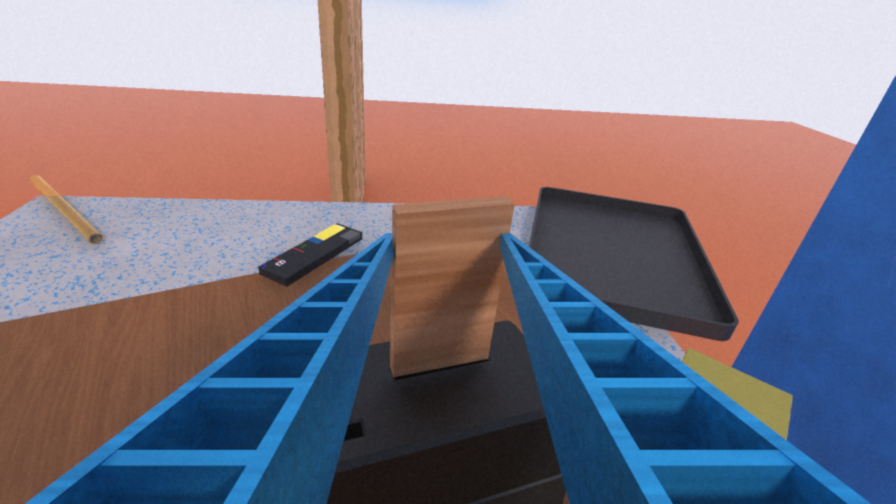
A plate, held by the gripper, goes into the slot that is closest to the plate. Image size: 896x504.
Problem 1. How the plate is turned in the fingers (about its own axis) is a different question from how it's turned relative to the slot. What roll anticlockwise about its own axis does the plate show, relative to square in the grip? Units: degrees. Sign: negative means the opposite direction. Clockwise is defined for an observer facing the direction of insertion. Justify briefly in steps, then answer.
Across its tip, its midline runs from [391, 371] to [485, 353]
Square in the fingers, that would run from [390, 359] to [488, 365]
So it's rolled about 19° anticlockwise
Final answer: 19
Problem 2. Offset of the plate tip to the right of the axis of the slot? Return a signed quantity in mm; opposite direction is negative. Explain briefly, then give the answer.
Tip at [439, 362], slot at [441, 363]
Gap along the axis ≈ 2.9 mm
Pushed straight in, it lands at [439, 369]
Its miss has a component of 1.2 px to the left
Scale that way ≈ 3.03 px/mm
Offset = 1.2 / 3.03 = 0.4 mm
Final answer: -0.4
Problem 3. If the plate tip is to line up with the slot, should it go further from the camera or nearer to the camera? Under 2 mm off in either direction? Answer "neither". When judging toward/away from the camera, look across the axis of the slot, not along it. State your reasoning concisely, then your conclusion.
Tip at [439, 362], slot at [441, 363]
Gap along the axis ≈ 2.9 mm
Pushed straight in, it lands at [439, 369]
Its miss has a component of 6.0 px nearer to the camera
Scale that way ≈ 2.03 px/mm
Offset = 6.0 / 2.03 = 3.0 mm
Final answer: Further
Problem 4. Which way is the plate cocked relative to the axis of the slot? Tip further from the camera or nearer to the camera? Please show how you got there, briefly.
If it were straight, the plate would be seen about 50° from end-on
It's seen about 44° from end-on
Its tail end leans 50 - 44 = 6° nearer to the camera, so its tip points further from the camera
Final answer: Further
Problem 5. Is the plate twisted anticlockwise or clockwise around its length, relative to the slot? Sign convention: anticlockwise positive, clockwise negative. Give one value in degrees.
-1
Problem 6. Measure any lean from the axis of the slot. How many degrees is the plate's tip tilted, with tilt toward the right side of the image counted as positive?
-2°
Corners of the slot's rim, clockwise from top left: [391, 368], [482, 350], [488, 359], [395, 378]
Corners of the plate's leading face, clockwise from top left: [389, 366], [482, 349], [487, 359], [393, 377]
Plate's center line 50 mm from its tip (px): [453, 226]
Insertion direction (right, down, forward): [-0.04, 0.90, 0.44]
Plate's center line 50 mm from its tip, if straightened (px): [446, 218]
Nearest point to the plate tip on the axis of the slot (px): [441, 356]
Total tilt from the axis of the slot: 6°
